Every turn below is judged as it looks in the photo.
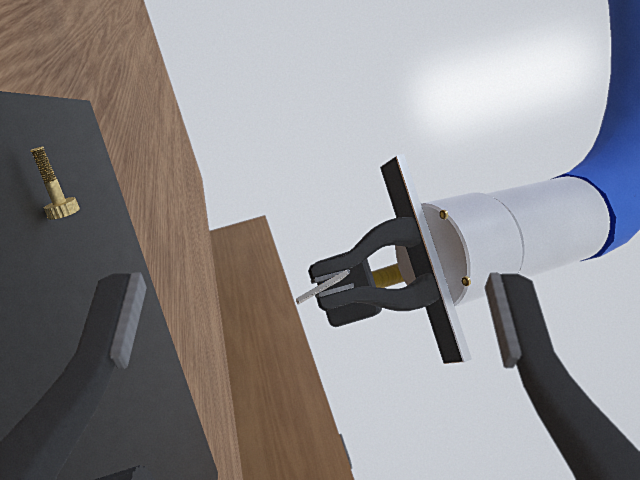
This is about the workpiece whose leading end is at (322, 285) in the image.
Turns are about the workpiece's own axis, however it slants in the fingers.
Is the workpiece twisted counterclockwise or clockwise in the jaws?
Counterclockwise
